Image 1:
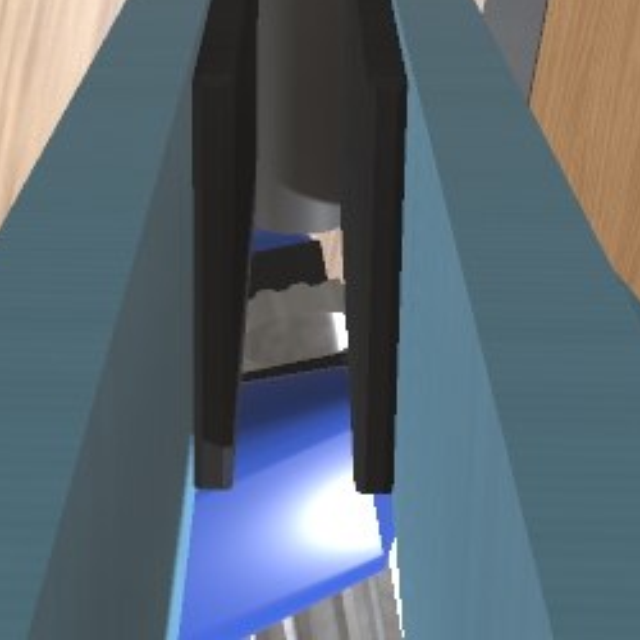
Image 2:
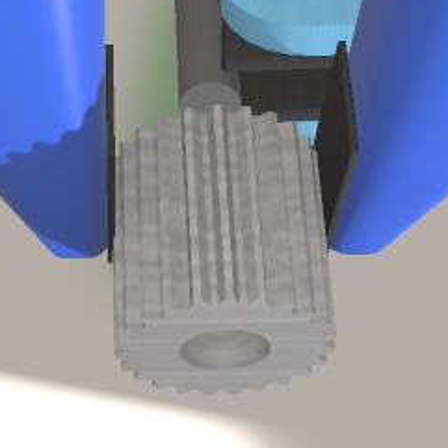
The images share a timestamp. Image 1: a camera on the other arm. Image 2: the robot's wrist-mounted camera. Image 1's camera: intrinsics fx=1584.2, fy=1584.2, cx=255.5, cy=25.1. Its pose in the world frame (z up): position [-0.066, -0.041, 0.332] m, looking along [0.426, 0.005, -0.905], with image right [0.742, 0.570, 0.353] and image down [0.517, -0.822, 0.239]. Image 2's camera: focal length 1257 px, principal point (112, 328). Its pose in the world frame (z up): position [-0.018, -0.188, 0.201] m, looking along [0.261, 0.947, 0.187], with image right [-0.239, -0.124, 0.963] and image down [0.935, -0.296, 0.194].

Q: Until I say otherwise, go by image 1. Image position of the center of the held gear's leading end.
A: (299, 337)

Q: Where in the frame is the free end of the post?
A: (298, 218)

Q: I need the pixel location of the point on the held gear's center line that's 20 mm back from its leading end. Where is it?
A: (342, 578)

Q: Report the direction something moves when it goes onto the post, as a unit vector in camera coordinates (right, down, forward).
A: [0.00, -0.98, -0.21]

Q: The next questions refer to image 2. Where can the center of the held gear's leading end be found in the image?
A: (213, 167)

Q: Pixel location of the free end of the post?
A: (209, 105)

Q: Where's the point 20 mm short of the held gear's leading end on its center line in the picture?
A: (223, 334)

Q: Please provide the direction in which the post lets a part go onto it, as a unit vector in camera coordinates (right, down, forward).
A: [0.00, -0.80, 0.60]

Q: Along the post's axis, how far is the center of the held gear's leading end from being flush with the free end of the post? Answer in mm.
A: 9.2 mm

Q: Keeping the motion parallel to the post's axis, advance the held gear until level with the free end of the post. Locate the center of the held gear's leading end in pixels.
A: (209, 107)

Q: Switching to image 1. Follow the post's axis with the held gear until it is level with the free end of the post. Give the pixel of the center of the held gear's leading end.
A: (300, 218)

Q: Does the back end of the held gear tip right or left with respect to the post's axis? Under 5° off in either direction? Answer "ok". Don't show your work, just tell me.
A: Right
